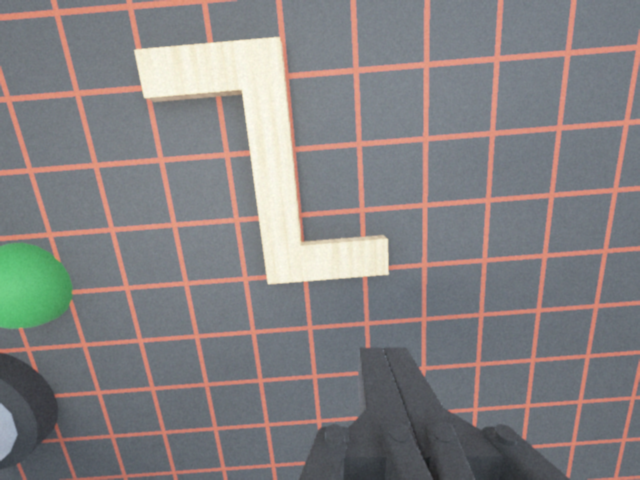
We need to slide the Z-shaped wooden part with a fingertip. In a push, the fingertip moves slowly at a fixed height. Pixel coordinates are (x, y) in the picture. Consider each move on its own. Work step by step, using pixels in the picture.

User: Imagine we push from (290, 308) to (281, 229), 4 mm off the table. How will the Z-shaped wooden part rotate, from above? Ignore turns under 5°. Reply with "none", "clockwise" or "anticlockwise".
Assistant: Center of mass: (274, 172)
The line of the push goes through the center of mass.
That leaves almost no lever to turn it.
Answer: none

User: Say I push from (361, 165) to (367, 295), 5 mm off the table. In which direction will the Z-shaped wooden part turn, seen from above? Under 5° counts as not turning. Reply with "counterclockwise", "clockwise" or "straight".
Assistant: Center of mass: (274, 172)
Looking along the push, its line passes 53 mm left of the center of mass.
Pushing on the left turns it clockwise.
Answer: clockwise

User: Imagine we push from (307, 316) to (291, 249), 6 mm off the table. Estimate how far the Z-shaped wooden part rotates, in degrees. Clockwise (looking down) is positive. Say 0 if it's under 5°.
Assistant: Center of mass: (274, 172)
The line of the push goes through the center of mass.
That leaves almost no lever to turn it.
Answer: 0

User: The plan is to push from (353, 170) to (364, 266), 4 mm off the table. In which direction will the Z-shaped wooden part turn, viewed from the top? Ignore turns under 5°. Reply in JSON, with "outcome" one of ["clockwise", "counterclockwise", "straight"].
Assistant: Center of mass: (274, 172)
Looking along the push, its line passes 48 mm left of the center of mass.
Pushing on the left turns it clockwise.
Answer: {"outcome": "clockwise"}

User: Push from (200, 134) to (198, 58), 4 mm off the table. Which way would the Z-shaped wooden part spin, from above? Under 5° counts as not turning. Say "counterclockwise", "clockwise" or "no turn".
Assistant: Center of mass: (274, 172)
Looking along the push, its line passes 44 mm left of the center of mass.
Pushing on the left turns it clockwise.
Answer: clockwise

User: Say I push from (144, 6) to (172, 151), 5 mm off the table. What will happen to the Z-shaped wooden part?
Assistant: Center of mass: (274, 172)
Looking along the push, its line passes 59 mm right of the center of mass.
Pushing on the right turns it counterclockwise.
Answer: It slides, and turns counterclockwise by about 20° (seen from above).
